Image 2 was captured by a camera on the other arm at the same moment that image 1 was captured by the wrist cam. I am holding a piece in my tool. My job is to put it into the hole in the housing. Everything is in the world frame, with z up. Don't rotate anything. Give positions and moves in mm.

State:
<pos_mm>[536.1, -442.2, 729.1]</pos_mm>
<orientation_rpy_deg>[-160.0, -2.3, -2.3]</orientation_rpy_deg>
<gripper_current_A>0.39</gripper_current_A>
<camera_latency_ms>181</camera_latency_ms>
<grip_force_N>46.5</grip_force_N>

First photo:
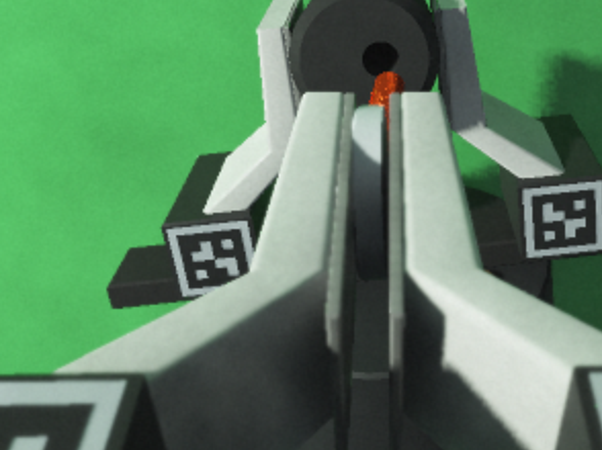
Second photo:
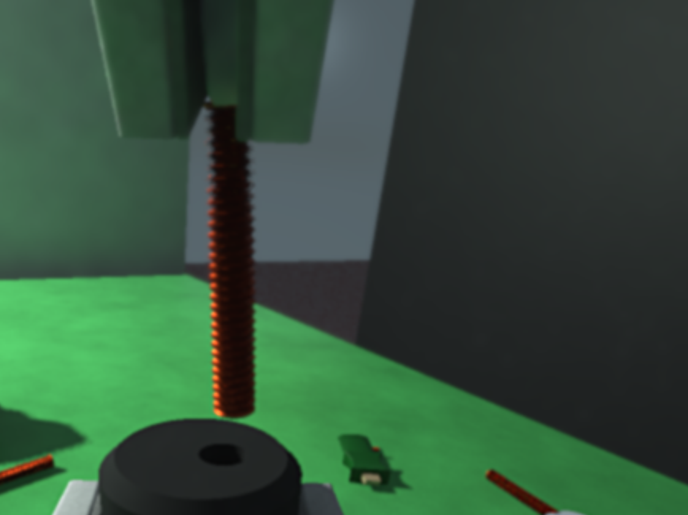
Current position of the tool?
[536.1, -442.2, 729.1]
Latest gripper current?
0.39 A
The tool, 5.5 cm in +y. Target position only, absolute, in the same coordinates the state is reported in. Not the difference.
[536.1, -387.2, 729.1]
